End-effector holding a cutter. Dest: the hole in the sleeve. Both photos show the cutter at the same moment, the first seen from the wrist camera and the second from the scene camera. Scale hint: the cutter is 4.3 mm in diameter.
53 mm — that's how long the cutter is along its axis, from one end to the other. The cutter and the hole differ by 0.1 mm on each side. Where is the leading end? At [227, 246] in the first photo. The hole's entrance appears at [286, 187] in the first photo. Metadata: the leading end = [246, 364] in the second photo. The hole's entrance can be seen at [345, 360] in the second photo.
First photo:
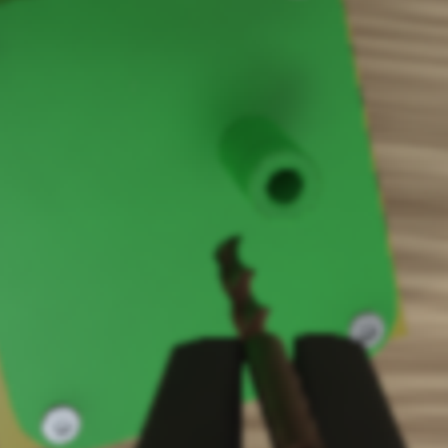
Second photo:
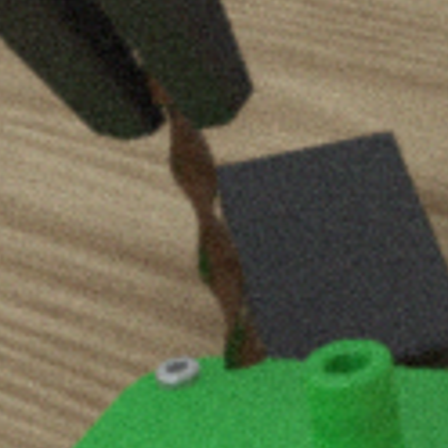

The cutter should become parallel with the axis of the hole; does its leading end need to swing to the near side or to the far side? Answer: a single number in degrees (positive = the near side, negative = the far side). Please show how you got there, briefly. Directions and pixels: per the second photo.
If it were straight, the cutter would be seen about 61° from end-on
It's seen about 65° from end-on
Its back end leans 65 - 61 = 4° to the far side, so its leading end points to the near side
So: -4

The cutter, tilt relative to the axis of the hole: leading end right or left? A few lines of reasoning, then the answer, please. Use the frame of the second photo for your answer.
Leading end at [246, 364]
20 mm back along its center line: [196, 182]
If it were straight, that would be at [214, 183]
The difference has a component of 17.9 px left
At about 10.56 px/mm, that's 17.9 / 10.56 = 1.7 mm
Its back end leans asin(1.7 / 20) = 5° that way, so its leading end points right
So: Right

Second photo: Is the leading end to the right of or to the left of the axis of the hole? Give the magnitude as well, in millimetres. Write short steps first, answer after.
Leading end at [246, 364], hole at [345, 360]
Gap along the axis ≈ 1.6 mm
Pushed straight in, it lands at [248, 378]
Its miss has a component of 98.8 px left
Scale that way ≈ 10.29 px/mm
Offset = 98.8 / 10.29 = 9.6 mm
So: Left, 9.6 mm
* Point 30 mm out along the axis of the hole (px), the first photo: [365, 277]
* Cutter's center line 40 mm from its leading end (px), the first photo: [281, 400]
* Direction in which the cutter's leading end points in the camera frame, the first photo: [-0.16, -0.20, 0.97]
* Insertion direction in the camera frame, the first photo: [-0.27, -0.19, 0.95]
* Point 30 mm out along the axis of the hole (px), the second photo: [301, 87]
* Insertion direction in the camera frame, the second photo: [0.10, 0.94, 0.31]
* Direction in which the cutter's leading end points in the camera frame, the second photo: [0.20, 0.94, 0.27]
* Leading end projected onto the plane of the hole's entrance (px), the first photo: [224, 242]

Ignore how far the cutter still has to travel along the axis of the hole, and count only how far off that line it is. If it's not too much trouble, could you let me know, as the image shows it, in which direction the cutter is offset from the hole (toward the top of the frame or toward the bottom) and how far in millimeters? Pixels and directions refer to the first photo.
Toward the bottom of the frame, 6.1 mm

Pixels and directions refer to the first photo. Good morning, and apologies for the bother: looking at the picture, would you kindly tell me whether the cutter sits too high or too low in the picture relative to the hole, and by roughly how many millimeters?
Too low, by 6.1 mm
